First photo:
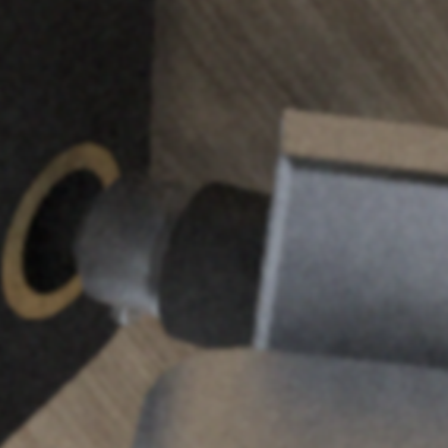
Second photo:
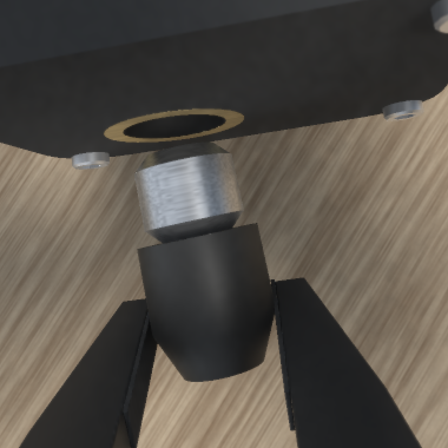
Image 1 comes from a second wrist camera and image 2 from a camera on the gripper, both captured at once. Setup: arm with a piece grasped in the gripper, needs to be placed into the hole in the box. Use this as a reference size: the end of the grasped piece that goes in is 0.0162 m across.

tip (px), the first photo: (101, 231)
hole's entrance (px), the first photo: (65, 231)
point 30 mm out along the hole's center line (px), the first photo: (278, 317)
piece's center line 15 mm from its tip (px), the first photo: (207, 262)
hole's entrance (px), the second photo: (175, 127)
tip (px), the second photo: (180, 150)
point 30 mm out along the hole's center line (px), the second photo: (197, 322)
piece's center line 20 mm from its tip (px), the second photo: (205, 273)
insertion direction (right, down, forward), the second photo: [-0.13, -0.96, 0.23]
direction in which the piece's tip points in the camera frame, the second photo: [-0.21, -0.96, 0.19]
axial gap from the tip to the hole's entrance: 3 mm
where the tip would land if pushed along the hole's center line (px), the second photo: (178, 129)
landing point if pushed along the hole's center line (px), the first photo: (78, 222)
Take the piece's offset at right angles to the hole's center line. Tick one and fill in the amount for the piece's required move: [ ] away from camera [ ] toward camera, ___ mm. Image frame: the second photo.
Toward camera, 3 mm
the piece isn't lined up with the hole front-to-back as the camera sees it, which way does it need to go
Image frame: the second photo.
forward, toward the camera
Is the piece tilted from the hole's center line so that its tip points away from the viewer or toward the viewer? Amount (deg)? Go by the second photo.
toward, 2 degrees
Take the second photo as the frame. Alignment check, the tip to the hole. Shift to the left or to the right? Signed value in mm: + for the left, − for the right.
0
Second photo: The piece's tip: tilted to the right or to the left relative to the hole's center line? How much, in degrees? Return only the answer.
left, 5 degrees
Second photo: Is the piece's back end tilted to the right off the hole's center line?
yes
